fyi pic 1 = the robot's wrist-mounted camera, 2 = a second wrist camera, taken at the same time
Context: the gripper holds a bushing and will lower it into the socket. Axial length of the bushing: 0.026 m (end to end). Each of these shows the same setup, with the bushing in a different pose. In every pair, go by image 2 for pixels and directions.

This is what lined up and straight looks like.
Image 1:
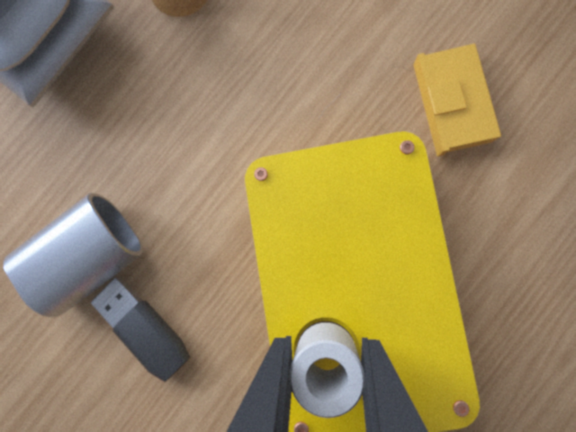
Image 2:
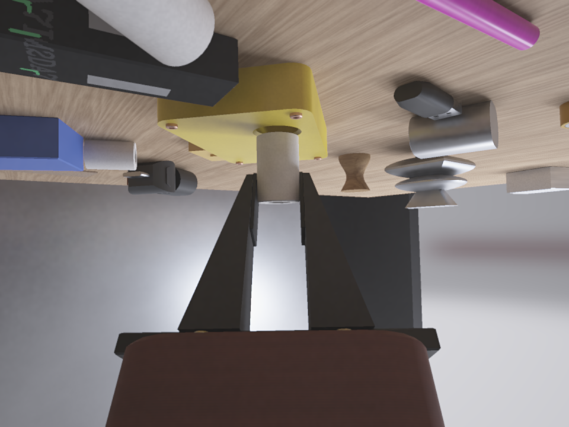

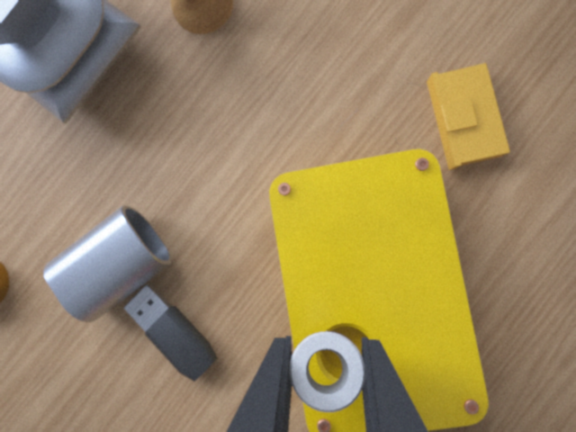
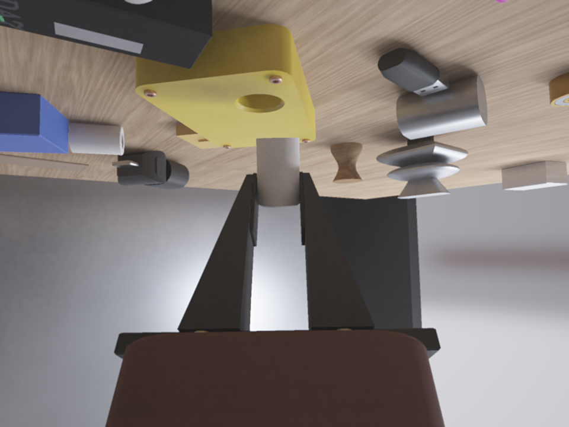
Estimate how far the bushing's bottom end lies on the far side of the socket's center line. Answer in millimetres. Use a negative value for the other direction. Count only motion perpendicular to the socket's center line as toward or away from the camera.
-1

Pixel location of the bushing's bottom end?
(277, 138)

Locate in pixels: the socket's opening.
(259, 104)

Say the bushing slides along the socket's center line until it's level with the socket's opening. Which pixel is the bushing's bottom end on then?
(276, 103)

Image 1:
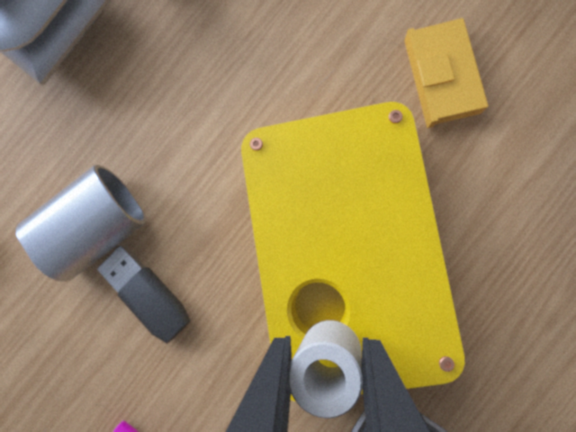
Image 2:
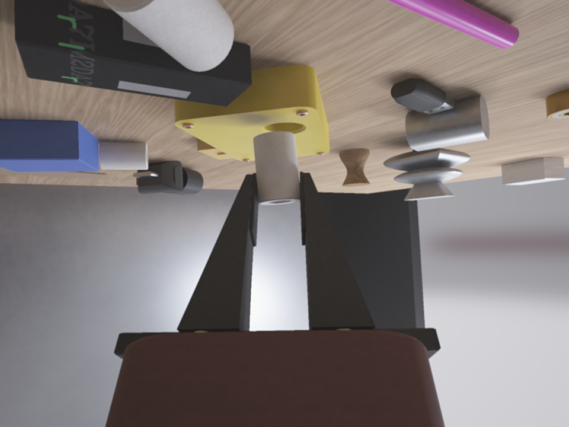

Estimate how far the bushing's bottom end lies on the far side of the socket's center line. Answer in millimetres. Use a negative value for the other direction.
-10

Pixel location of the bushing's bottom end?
(273, 138)

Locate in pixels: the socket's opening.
(283, 129)

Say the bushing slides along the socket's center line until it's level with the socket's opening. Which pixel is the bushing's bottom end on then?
(273, 122)

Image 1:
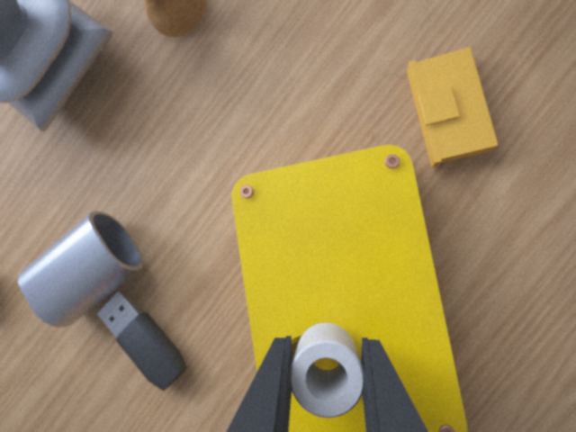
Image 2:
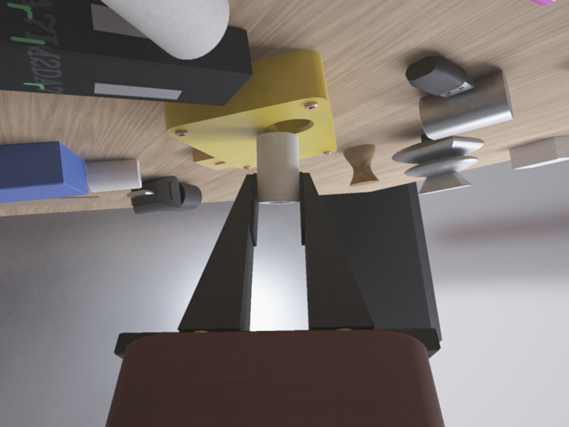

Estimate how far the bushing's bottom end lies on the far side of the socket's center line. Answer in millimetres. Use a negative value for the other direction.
+5

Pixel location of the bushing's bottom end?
(277, 137)

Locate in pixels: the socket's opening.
(289, 127)

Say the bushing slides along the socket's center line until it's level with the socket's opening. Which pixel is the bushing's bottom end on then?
(276, 133)
